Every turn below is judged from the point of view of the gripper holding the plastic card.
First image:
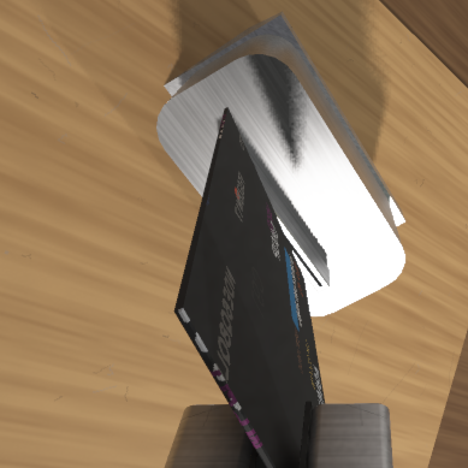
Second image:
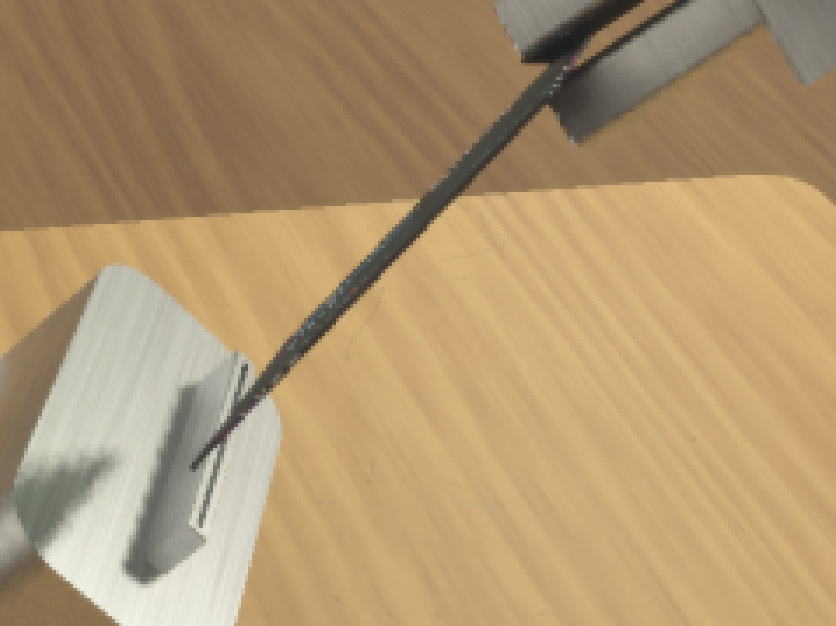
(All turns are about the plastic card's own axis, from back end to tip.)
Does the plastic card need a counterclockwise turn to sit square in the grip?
No
